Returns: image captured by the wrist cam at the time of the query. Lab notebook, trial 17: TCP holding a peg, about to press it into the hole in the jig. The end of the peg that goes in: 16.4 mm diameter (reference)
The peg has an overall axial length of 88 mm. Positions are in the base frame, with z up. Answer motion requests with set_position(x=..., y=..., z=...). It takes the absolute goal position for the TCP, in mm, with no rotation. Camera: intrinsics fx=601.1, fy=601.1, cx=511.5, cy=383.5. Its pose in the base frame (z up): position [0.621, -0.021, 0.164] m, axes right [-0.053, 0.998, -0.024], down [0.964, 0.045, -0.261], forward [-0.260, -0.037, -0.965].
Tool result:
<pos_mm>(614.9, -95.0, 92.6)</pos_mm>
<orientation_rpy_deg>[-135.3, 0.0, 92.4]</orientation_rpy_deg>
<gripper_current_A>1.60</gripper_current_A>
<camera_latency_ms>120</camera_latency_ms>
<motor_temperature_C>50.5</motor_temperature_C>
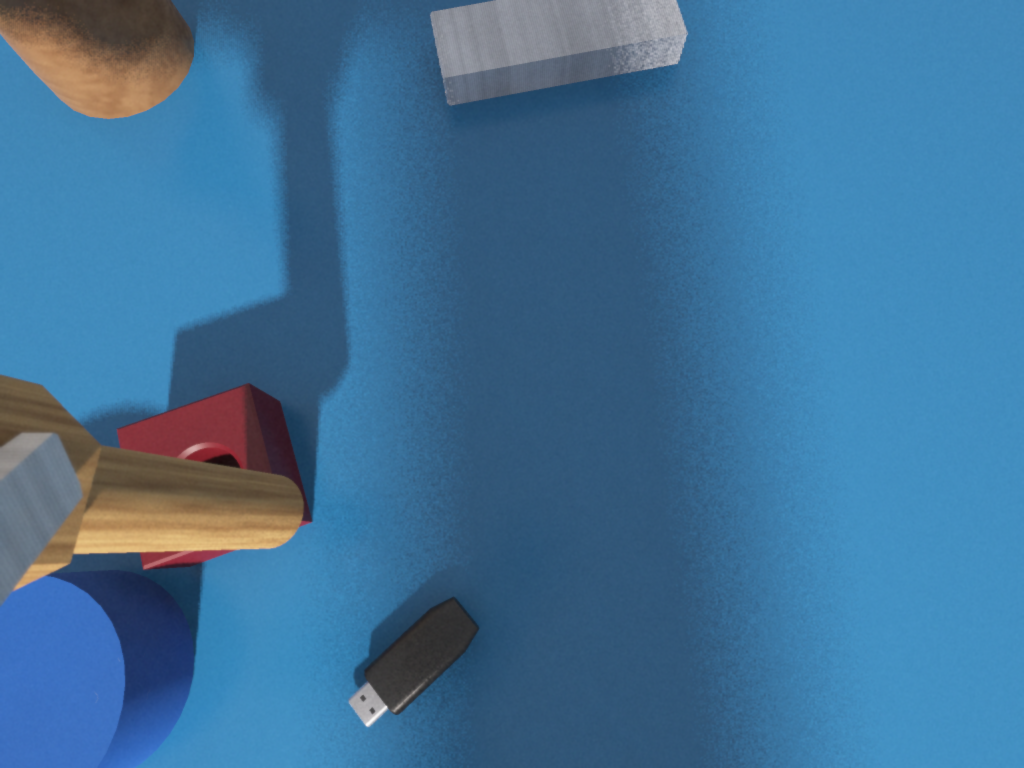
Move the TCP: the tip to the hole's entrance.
set_position(x=608.9, y=-114.6, z=89.7)
